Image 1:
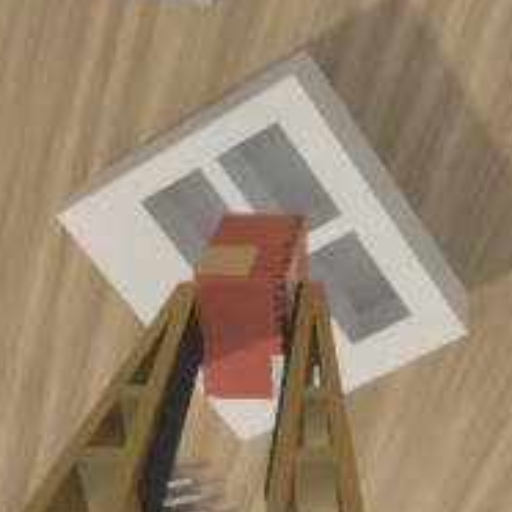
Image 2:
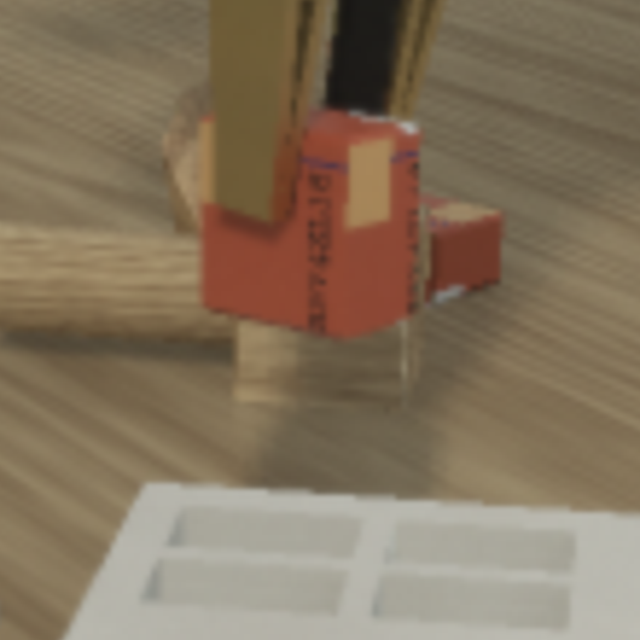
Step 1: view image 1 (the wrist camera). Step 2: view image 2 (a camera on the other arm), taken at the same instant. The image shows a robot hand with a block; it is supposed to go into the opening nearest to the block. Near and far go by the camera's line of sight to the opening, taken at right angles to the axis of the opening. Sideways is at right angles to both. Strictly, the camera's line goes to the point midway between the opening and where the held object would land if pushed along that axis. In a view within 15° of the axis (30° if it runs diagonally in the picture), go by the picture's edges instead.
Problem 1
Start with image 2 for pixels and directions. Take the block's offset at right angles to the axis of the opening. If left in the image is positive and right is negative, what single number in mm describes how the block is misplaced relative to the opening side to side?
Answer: -4.1 mm
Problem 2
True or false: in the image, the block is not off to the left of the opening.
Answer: True
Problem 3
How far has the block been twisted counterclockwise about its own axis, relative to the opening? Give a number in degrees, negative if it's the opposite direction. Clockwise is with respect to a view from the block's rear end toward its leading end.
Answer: -32
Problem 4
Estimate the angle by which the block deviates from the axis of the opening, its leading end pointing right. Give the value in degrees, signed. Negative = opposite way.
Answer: 1
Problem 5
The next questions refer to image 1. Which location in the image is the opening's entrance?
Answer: (279, 186)
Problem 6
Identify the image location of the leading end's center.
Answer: (269, 269)
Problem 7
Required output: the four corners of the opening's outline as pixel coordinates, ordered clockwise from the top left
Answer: (214, 157), (277, 120), (342, 214), (281, 248)
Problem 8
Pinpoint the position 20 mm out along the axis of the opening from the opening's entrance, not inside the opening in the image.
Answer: (259, 234)
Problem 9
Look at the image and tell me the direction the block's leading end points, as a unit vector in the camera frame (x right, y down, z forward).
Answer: [0.04, -0.42, 0.91]
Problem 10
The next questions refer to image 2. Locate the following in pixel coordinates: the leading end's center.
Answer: (308, 317)
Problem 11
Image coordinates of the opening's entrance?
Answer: (266, 531)
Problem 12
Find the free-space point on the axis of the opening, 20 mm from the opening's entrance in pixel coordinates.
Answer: (271, 367)
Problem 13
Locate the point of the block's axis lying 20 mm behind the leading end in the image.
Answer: (310, 143)
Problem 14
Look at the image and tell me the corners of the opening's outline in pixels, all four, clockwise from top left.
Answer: (183, 505), (365, 517), (352, 558), (164, 545)
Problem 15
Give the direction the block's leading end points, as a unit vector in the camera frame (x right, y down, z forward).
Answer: [-0.04, 0.95, 0.31]
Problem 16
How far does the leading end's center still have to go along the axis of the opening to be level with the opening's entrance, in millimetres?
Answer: 26.1 mm
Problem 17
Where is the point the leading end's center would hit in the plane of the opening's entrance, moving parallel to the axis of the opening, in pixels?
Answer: (301, 532)
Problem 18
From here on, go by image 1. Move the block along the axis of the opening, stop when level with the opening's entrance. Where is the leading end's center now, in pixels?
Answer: (293, 203)
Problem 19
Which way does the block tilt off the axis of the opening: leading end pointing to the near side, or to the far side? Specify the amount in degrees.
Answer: far side, 2°
